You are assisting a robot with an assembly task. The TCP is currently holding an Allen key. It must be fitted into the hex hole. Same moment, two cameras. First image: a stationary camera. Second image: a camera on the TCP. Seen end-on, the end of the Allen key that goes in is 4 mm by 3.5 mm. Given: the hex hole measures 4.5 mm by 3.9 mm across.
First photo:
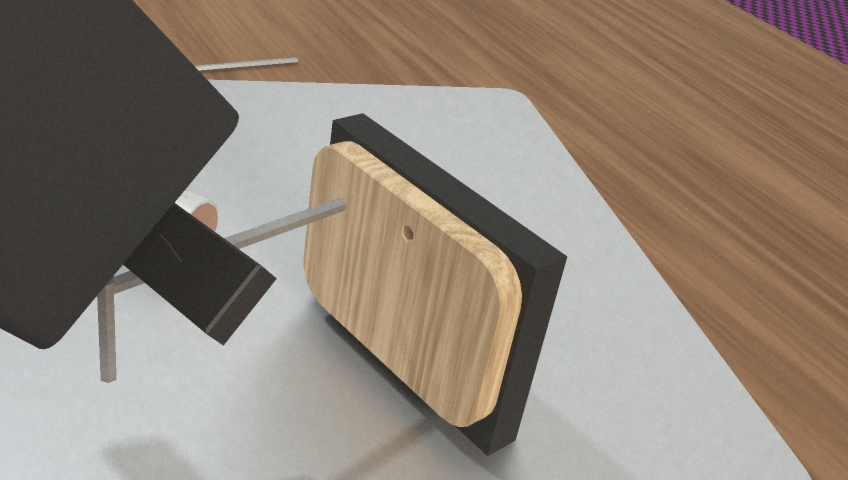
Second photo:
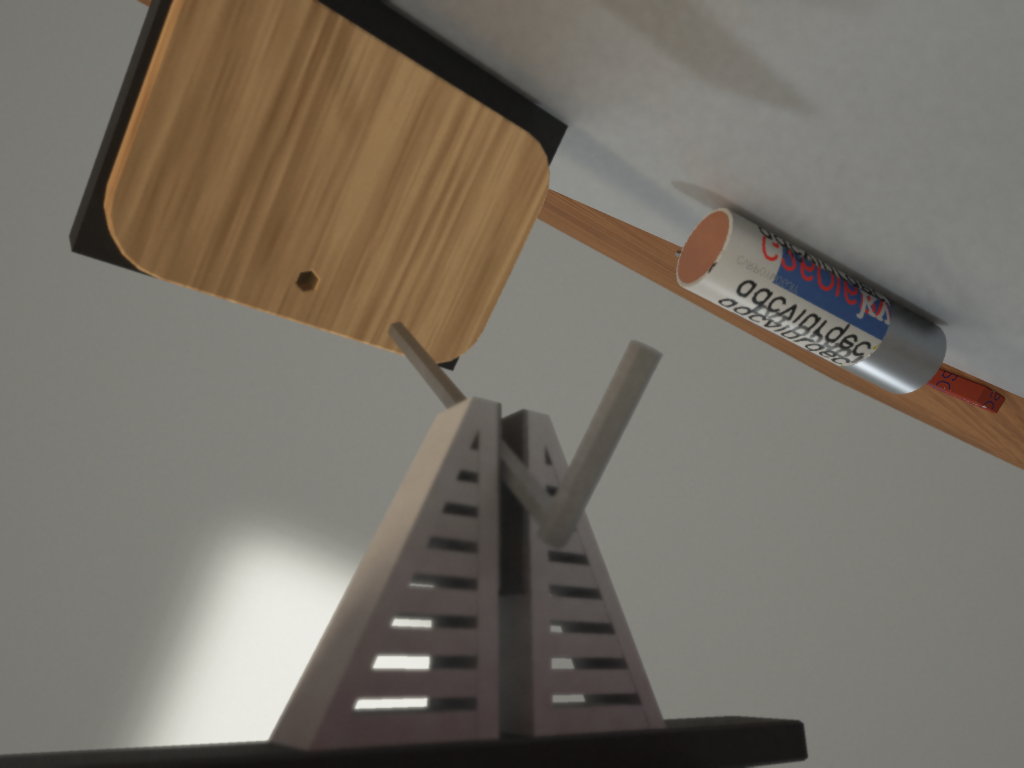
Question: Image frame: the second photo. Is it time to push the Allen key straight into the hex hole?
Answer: Not yet. Swing the Allen key's rear end 6.2 degrees right, pivoting on its tip. Roll it 3.2 degrees clockwise, as seen from its rear end. Shift the Allen key 14 mm left and 10 mm up in the image. Then slide it straight in.
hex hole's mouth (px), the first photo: (407, 233)
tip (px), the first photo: (342, 204)
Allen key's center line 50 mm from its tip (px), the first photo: (184, 260)
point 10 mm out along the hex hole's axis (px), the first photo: (377, 243)
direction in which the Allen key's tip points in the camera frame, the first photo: [0.68, -0.29, 0.68]
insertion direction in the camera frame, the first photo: [0.75, -0.26, 0.60]
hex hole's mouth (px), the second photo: (307, 281)
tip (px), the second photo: (396, 330)
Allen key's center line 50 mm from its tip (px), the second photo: (492, 447)
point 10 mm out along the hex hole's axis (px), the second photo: (323, 297)
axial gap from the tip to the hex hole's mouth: 9 mm
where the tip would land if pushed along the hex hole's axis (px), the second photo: (380, 315)
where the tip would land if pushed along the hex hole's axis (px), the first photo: (368, 196)
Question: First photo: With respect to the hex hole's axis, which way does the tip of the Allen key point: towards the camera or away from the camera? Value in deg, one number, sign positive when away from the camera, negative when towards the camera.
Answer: 5.9
